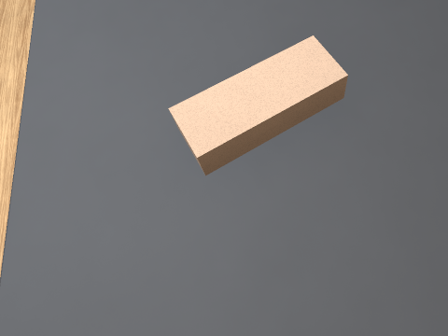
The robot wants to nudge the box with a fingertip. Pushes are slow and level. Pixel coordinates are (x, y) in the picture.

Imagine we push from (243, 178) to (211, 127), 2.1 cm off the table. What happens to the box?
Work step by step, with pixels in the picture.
In the picture, it goes mostly up.
The center of mass is at (261, 102).
The push's line passes left of the center of mass.
Pushing up, left of the center of mass, turns it clockwise.
Answer: It slides, and turns clockwise by about 20° (seen from above).
